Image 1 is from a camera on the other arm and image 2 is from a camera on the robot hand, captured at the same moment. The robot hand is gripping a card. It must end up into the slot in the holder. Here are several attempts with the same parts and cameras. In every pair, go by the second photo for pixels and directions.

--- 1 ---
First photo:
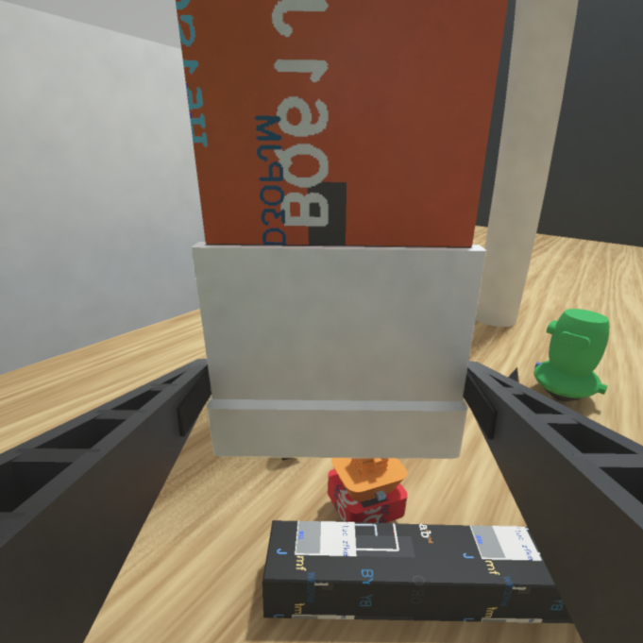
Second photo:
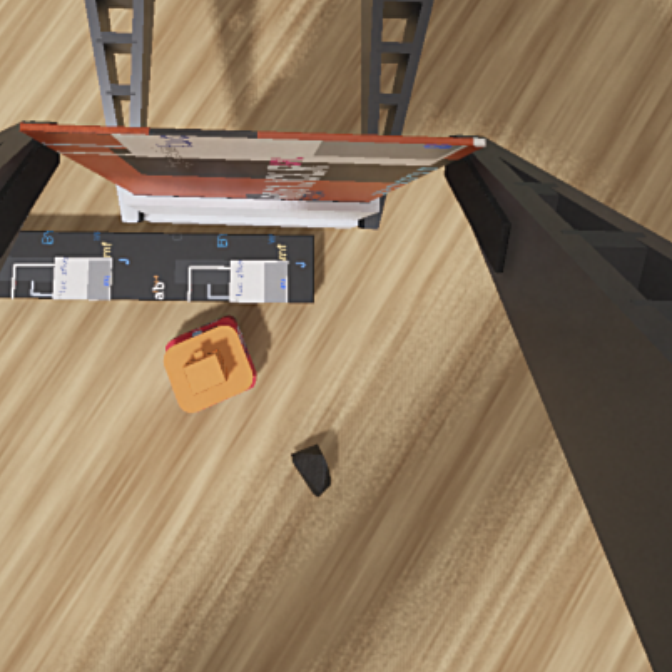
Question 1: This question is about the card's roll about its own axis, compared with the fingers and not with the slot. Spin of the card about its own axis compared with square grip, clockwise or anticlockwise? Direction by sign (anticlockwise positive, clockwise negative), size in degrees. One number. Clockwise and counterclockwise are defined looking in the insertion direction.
0.0

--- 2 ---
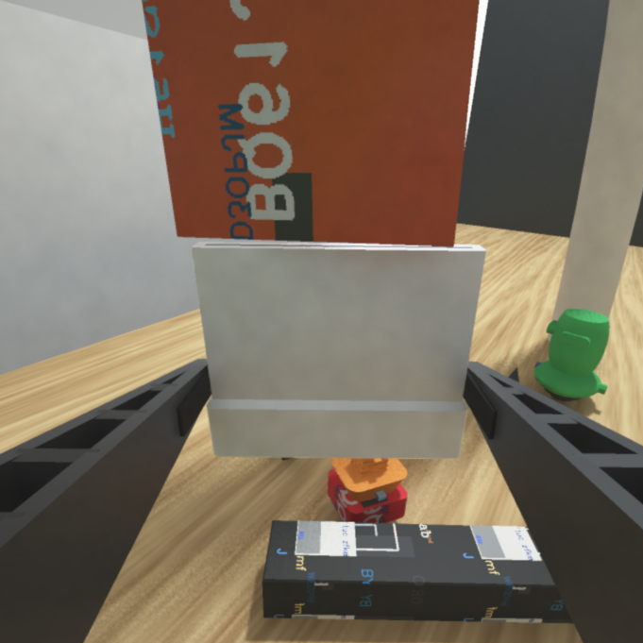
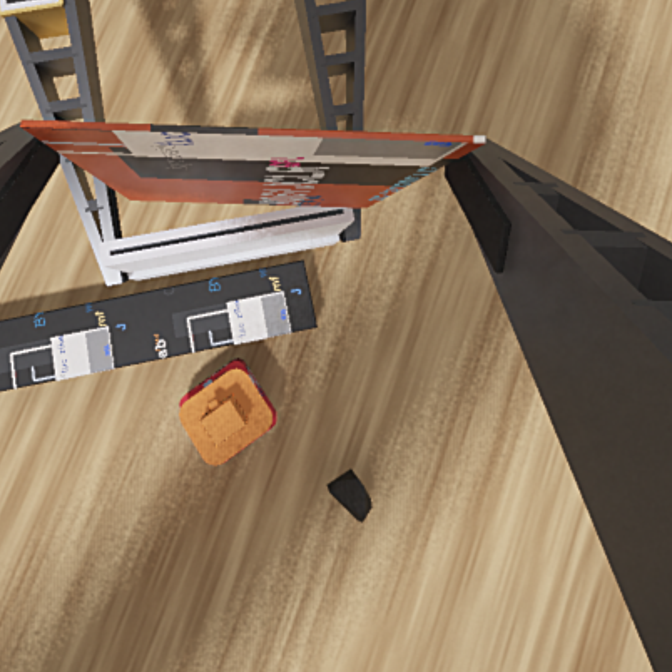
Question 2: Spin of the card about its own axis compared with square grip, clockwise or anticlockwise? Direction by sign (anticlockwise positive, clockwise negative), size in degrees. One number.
0.0

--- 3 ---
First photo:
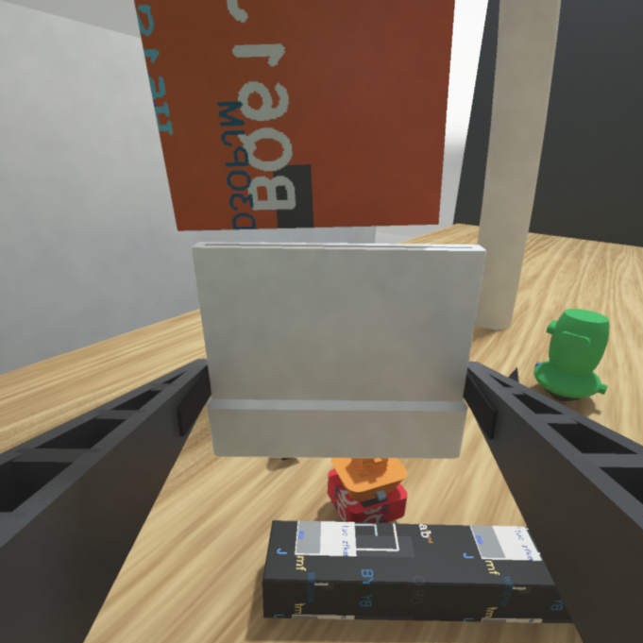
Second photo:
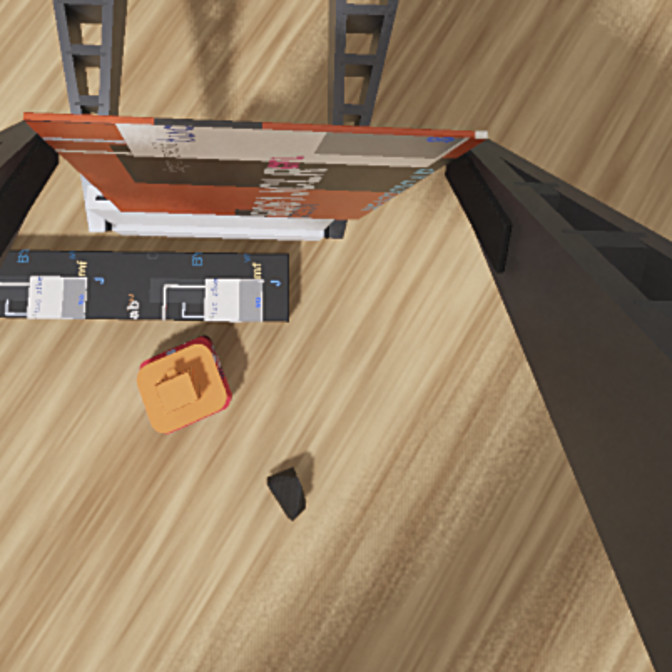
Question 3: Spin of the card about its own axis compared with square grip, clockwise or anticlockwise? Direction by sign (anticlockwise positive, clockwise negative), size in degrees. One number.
0.0

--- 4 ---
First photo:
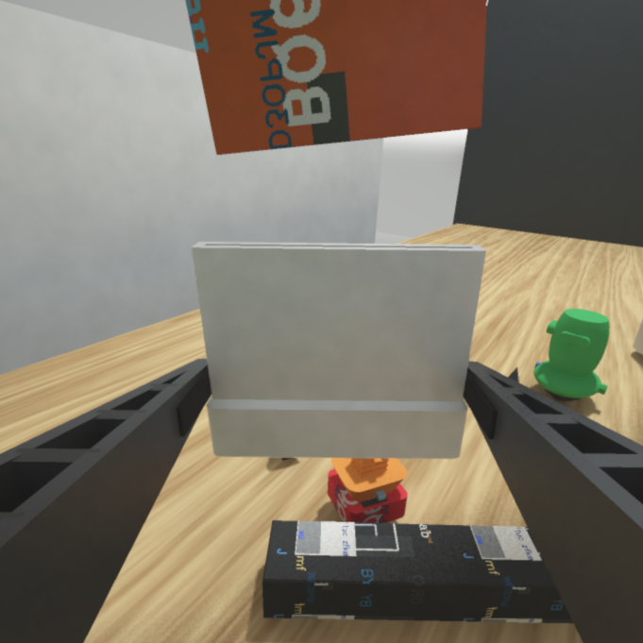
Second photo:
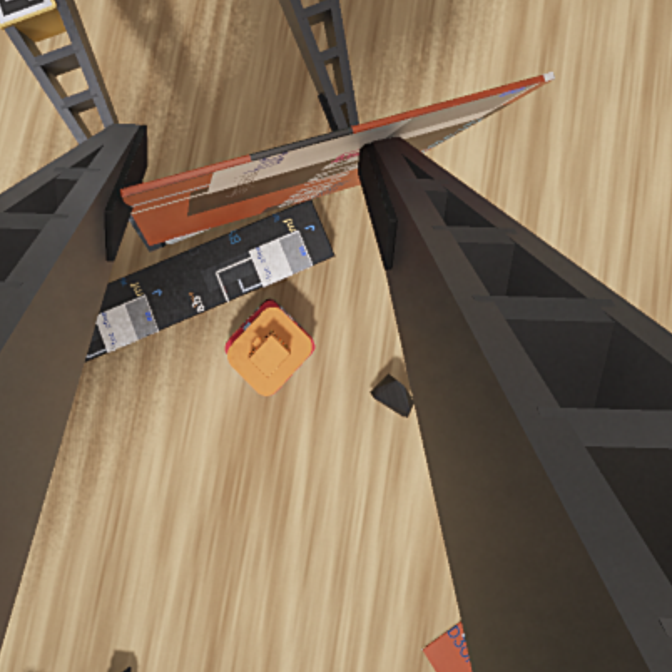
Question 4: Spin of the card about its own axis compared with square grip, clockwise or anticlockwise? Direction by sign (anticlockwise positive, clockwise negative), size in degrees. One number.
18.2

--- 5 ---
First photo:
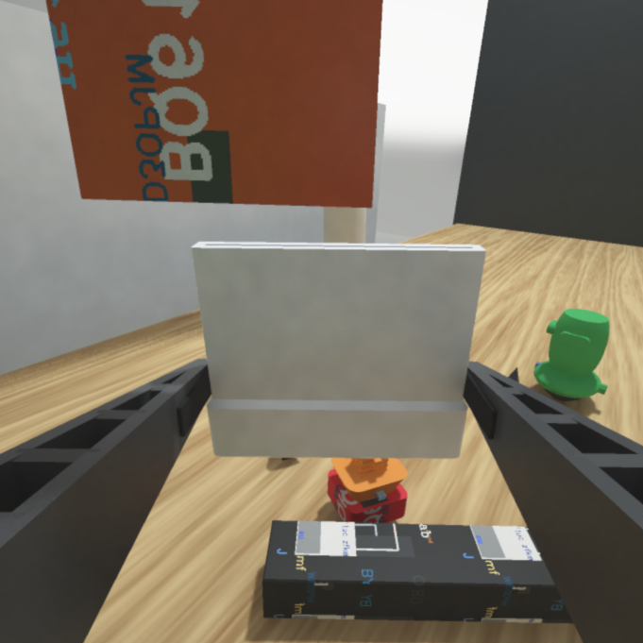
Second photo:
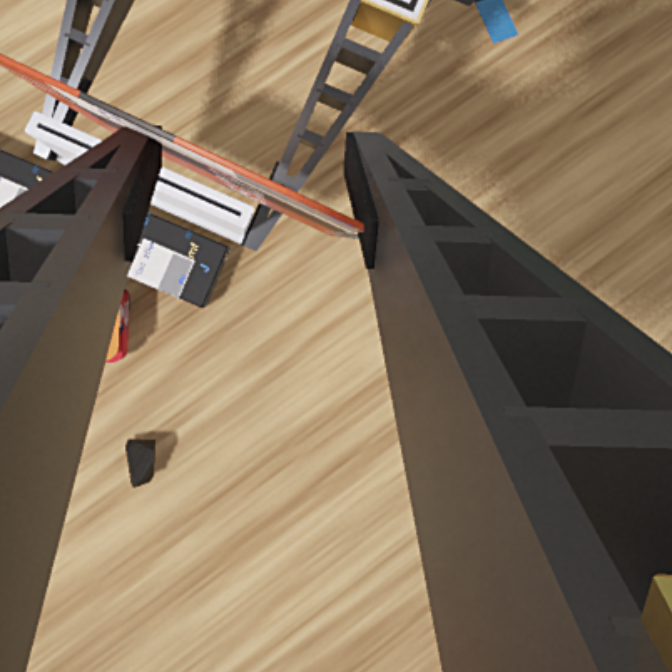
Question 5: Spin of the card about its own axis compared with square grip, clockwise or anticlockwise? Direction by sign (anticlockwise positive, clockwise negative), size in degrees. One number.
-23.4
